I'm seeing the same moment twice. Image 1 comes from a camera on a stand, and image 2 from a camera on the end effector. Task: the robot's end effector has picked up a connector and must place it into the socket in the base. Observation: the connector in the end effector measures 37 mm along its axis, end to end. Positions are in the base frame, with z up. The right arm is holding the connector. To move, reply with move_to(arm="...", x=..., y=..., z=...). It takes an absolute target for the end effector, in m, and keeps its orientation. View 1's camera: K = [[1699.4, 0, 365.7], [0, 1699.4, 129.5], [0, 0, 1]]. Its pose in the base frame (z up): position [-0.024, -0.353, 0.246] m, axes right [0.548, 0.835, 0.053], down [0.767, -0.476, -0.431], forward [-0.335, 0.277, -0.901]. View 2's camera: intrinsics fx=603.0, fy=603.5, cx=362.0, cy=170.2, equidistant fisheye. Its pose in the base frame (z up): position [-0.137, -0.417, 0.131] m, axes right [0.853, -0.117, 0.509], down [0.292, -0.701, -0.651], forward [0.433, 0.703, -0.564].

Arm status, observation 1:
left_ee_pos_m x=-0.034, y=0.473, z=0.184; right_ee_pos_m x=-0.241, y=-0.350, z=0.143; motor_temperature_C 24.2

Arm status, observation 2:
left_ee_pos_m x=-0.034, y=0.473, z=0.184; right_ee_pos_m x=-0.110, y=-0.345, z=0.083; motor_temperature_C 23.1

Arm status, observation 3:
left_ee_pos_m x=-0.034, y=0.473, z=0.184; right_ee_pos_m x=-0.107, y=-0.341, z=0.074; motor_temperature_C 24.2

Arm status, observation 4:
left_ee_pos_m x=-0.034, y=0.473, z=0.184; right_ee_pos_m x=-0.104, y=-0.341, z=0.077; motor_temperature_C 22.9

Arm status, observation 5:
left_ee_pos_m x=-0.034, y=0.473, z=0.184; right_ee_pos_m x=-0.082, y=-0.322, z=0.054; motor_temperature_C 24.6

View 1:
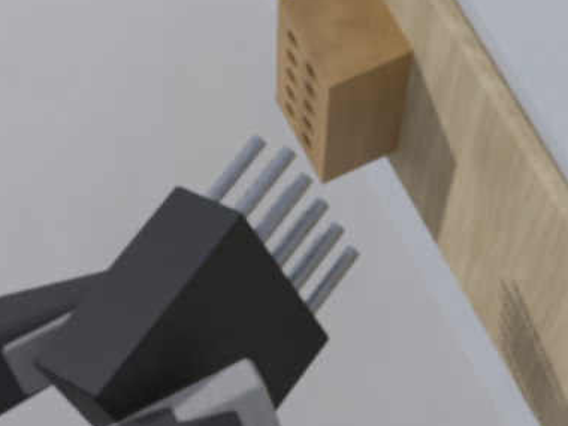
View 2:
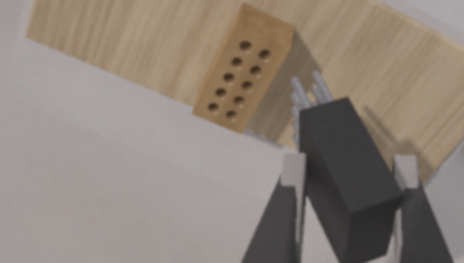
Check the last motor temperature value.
24.6 C
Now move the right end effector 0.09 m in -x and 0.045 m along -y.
move_to(arm="right", x=-0.172, y=-0.367, z=0.054)
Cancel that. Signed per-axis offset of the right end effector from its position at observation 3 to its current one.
x=0.025, y=0.019, z=-0.020
